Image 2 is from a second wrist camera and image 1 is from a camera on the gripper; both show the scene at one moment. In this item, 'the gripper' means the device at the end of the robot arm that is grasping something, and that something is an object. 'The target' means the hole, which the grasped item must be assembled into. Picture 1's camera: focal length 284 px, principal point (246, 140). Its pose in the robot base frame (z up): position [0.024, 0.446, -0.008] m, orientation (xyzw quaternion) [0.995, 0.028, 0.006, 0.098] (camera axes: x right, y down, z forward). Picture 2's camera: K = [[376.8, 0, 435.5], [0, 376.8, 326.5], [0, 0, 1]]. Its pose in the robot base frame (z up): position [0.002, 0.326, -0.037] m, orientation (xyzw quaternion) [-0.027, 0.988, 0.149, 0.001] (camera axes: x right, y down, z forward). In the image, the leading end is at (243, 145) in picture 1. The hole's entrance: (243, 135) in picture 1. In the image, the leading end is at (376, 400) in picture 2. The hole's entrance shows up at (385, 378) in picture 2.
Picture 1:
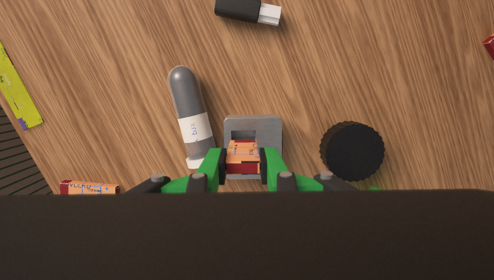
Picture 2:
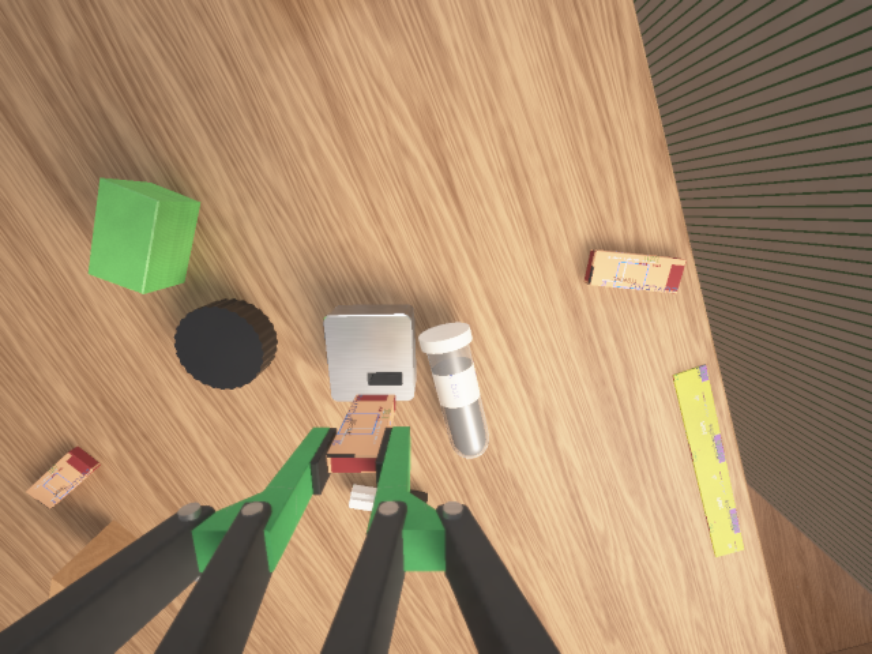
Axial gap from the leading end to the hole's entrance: 0.026 m
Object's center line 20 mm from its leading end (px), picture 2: (367, 424)
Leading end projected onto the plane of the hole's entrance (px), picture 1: (243, 137)
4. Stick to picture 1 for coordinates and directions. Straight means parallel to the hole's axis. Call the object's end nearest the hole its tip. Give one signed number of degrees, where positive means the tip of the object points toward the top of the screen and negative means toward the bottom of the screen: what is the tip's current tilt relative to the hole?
2.1
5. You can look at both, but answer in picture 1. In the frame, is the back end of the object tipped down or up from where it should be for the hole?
down
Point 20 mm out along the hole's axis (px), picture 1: (243, 140)
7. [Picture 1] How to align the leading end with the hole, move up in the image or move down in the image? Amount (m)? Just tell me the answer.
0.001 m up
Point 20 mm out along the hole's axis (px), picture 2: (378, 397)
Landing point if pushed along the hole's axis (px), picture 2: (384, 376)
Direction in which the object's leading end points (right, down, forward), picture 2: [0.01, -0.26, 0.97]
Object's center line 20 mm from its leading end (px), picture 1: (243, 153)
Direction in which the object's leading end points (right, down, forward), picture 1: [-0.01, -0.23, 0.97]
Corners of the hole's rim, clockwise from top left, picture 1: (231, 130), (255, 130), (255, 140), (231, 140)
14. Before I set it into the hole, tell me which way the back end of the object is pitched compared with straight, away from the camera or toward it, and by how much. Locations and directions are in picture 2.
Toward the camera by 1.9°
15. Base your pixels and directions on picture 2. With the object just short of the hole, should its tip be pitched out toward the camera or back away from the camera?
Out toward the camera
